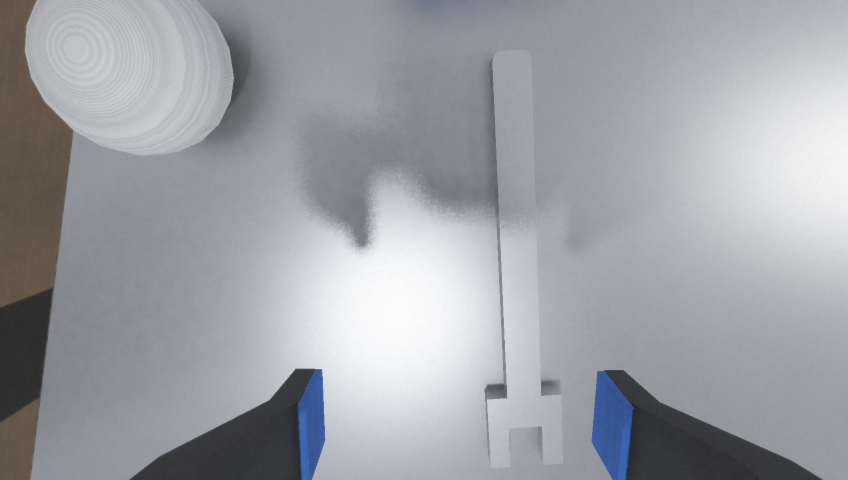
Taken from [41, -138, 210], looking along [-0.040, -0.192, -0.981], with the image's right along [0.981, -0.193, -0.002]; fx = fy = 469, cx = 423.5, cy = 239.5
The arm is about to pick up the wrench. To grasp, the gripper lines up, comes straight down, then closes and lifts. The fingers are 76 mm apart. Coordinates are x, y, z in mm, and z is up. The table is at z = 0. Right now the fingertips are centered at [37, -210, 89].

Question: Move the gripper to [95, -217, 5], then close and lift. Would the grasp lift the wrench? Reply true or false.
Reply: true
